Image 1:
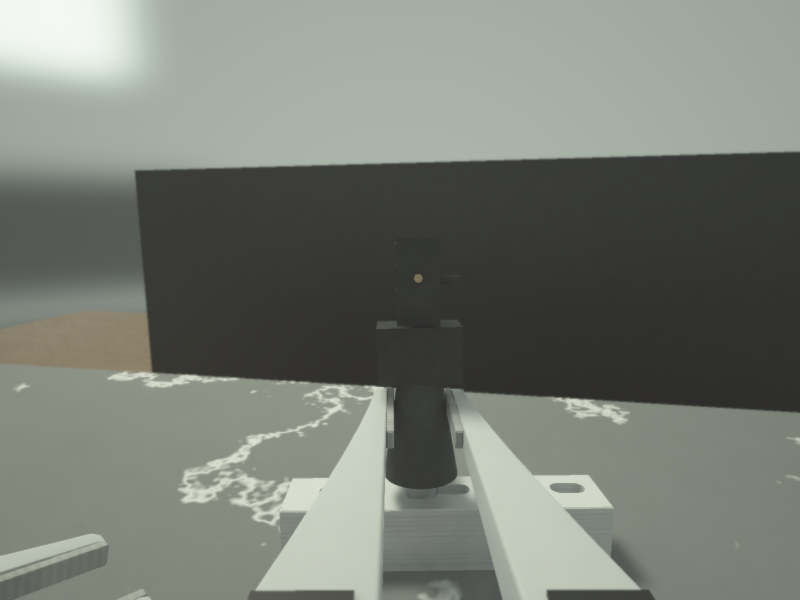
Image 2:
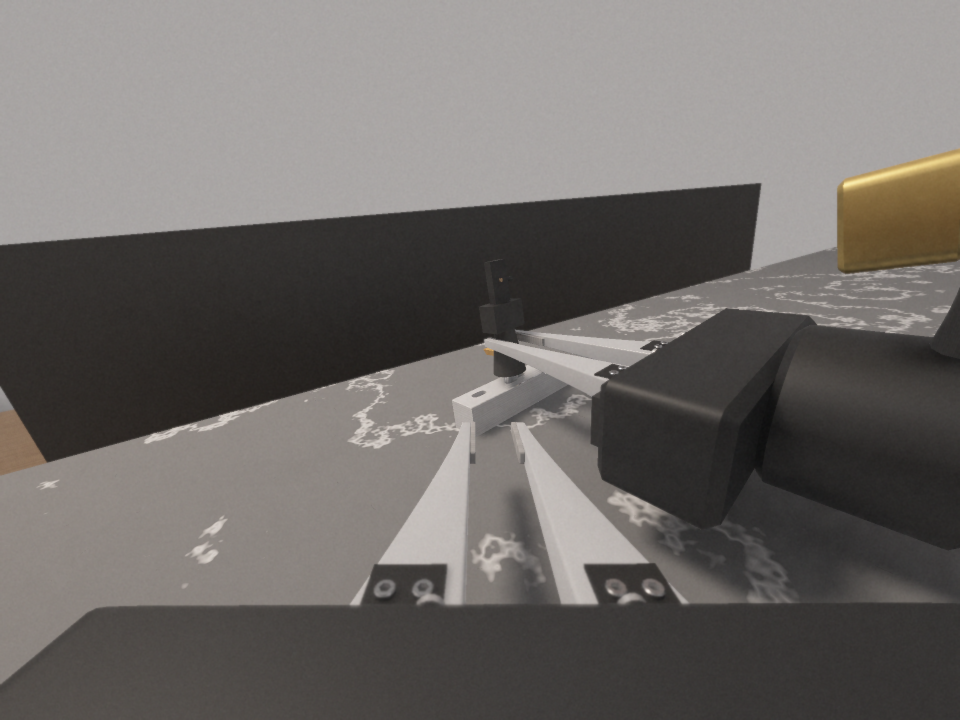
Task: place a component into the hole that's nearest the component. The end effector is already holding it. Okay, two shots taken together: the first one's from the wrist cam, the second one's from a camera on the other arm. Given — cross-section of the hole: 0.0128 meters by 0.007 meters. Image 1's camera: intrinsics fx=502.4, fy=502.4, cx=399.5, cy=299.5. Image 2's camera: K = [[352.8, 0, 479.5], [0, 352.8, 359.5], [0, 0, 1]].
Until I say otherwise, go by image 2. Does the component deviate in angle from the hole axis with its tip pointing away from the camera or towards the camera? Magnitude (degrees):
towards, 1°

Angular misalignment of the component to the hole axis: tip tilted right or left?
right

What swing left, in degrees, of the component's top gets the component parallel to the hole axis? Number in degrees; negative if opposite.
-2

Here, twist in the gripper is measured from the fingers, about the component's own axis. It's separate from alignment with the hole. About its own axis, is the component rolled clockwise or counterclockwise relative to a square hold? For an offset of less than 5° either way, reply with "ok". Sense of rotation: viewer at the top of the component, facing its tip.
ok

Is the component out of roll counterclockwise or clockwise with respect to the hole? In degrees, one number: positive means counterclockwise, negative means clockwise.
0

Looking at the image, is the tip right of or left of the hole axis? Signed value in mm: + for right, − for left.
-5.8

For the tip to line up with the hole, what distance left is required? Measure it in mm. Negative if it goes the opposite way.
-5.8

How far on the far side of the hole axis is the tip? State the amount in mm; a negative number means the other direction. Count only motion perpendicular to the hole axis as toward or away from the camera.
-10.8

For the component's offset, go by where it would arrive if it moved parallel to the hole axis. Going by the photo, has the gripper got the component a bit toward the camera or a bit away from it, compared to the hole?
A bit toward the camera, 10.8 mm.
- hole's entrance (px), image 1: (452, 489)
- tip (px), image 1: (421, 494)
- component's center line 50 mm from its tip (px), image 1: (418, 358)
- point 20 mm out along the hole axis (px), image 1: (453, 438)
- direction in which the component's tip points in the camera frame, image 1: [0.02, 0.99, 0.12]
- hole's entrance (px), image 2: (518, 375)
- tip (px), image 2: (511, 380)
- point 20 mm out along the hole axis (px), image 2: (515, 352)
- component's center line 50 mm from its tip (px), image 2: (502, 318)
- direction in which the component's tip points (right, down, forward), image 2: [0.16, 0.94, 0.30]
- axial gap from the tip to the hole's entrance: 0.3 mm
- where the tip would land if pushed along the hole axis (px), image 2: (511, 381)
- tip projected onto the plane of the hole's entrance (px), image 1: (421, 494)

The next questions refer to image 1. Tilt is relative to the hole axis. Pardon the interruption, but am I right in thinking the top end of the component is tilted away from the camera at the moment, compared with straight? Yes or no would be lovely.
Yes

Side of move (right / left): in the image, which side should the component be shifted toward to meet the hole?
Right

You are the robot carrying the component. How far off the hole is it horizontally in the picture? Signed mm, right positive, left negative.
-11.4 mm
